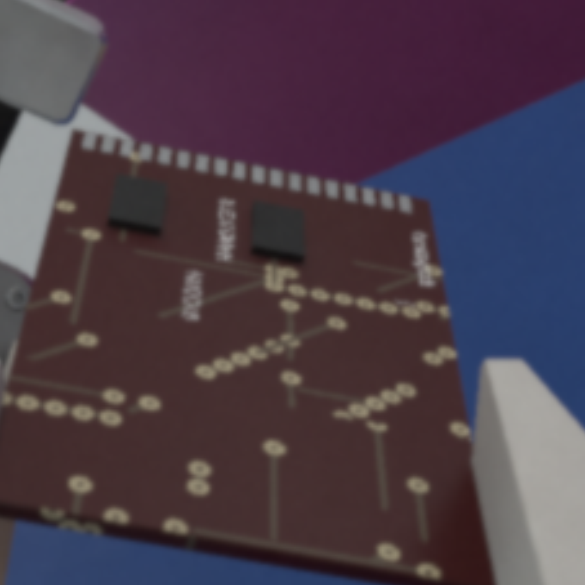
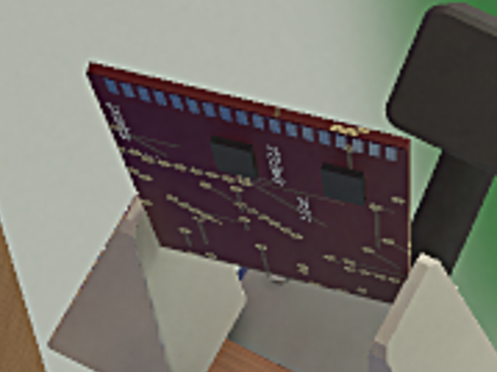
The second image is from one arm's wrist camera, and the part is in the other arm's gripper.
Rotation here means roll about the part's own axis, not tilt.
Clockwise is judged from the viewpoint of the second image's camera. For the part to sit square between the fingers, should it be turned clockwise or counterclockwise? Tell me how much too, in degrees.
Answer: clockwise, 12°
